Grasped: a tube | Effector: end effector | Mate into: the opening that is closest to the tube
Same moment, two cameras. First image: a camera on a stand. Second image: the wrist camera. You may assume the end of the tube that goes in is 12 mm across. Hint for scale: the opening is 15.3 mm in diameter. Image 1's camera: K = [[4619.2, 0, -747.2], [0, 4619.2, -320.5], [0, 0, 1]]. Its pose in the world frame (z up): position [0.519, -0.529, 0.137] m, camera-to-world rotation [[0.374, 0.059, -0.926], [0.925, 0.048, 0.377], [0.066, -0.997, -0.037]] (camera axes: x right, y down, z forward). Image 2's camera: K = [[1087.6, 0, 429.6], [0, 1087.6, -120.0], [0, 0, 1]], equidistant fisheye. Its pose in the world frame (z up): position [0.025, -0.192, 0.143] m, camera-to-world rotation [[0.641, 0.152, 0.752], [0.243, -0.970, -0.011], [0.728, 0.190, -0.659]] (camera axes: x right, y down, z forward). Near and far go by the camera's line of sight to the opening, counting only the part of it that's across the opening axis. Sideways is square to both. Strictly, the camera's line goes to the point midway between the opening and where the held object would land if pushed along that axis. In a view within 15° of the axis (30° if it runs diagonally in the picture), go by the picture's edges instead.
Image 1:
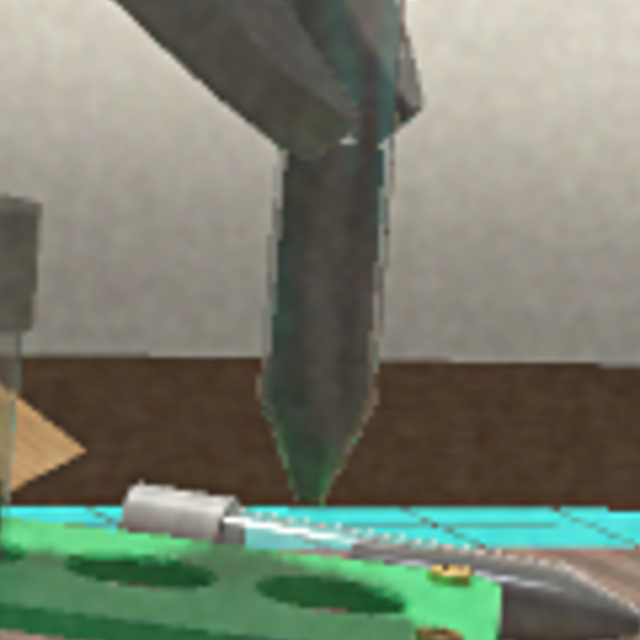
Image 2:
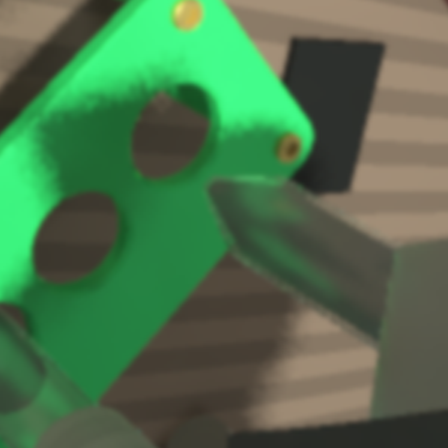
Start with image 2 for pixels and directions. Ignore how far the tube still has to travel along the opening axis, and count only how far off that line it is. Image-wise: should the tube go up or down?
Up
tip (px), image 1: [308, 500]
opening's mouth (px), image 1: [332, 595]
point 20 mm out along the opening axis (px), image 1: [347, 407]
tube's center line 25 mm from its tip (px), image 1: [326, 264]
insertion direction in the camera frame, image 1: [-0.07, 1.00, 0.04]
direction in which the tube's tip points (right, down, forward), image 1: [-0.07, 1.00, 0.04]
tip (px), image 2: [212, 186]
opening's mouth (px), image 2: [179, 136]
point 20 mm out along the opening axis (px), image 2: [270, 193]
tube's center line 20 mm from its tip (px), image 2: [311, 250]
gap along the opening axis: 10.0 mm
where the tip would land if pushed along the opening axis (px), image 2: [169, 158]
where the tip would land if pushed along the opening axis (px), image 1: [301, 593]
